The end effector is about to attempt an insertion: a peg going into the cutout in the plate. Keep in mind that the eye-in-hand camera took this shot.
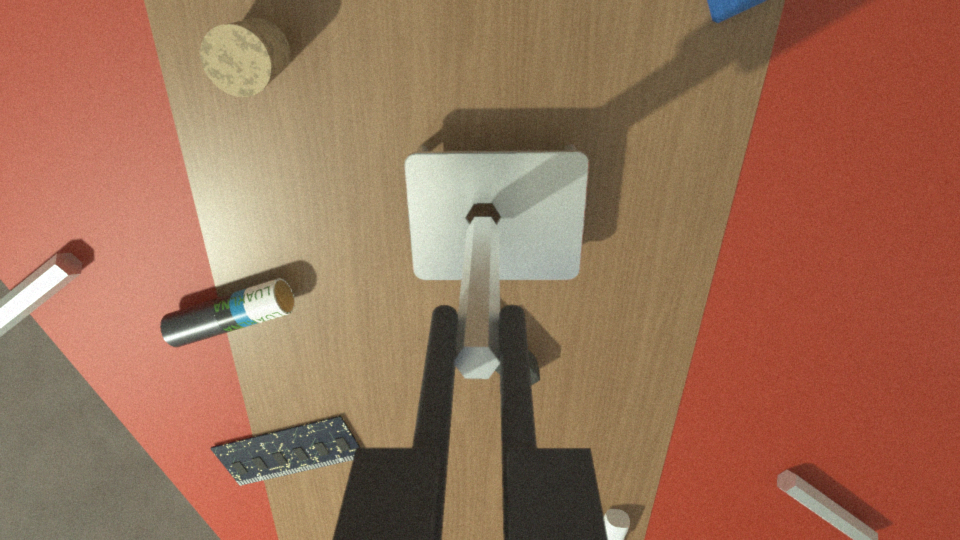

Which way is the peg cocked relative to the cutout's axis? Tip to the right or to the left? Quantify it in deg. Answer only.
0 deg
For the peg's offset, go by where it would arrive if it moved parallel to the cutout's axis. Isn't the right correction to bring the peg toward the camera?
Yes
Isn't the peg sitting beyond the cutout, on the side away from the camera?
Yes
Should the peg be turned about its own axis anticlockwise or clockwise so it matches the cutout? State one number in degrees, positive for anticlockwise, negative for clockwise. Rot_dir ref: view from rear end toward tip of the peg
0
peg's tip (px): (483, 230)
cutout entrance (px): (483, 217)
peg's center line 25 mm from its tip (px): (481, 259)
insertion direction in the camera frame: [0.02, -0.51, 0.86]
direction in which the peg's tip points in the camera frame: [0.03, -0.51, 0.86]
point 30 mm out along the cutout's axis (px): (482, 251)
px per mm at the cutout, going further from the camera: 2.1
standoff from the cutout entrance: 10.2 mm
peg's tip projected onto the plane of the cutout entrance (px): (483, 219)
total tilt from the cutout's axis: 0 deg
